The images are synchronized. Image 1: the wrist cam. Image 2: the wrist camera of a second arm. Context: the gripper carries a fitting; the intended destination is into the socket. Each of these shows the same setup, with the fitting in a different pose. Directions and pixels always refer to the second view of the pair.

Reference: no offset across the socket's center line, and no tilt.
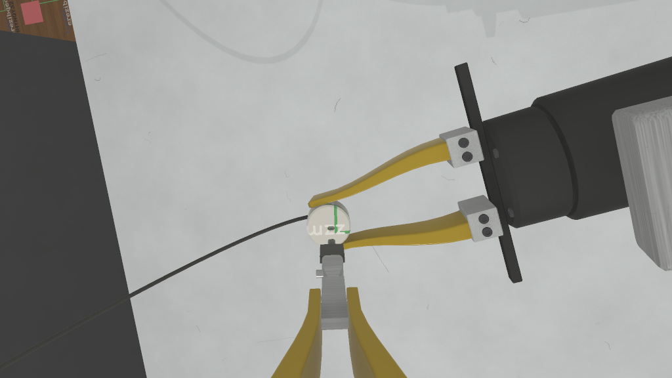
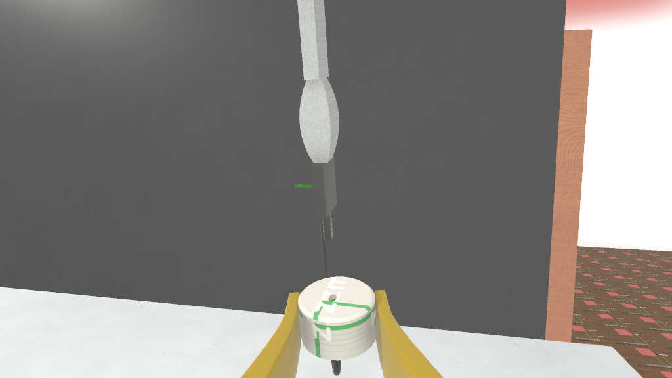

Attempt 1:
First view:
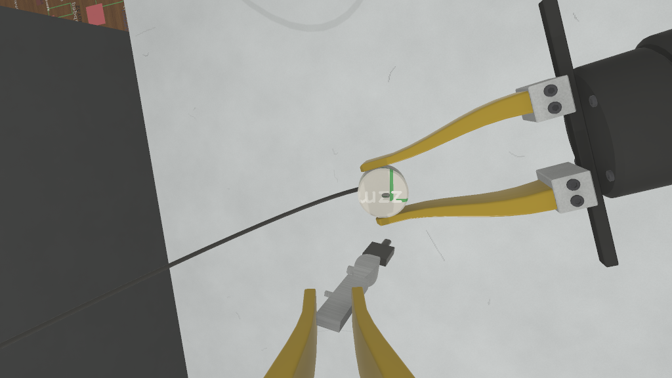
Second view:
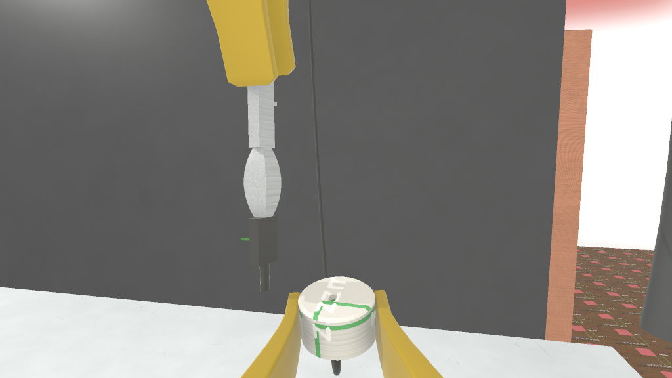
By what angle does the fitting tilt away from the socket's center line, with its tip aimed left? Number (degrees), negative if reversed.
5
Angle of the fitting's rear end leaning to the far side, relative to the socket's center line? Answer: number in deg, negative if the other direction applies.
16
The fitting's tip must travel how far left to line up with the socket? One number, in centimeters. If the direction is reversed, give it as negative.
-2.3
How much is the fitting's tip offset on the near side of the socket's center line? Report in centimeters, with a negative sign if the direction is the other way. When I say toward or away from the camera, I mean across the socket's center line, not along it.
-0.9
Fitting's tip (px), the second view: x=265, y=290
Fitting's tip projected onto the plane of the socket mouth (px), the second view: x=265, y=291
